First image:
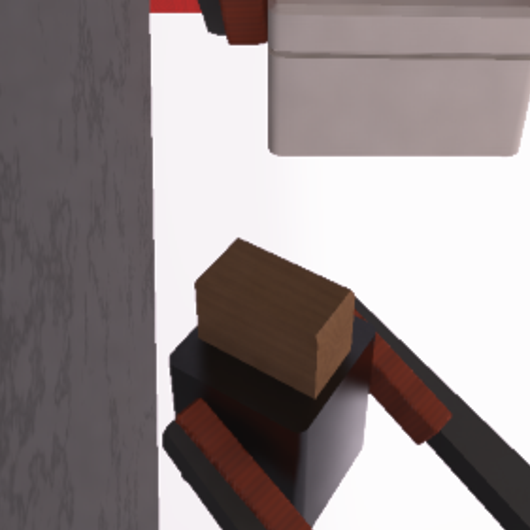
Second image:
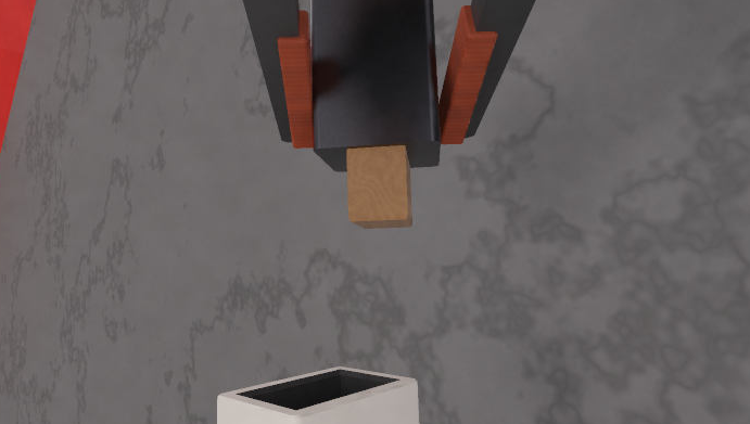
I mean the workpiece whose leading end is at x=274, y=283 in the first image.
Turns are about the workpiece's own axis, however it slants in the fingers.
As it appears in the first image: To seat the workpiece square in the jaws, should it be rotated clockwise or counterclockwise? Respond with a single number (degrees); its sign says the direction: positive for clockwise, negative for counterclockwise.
10.2

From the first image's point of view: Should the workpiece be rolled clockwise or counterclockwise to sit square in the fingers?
Clockwise
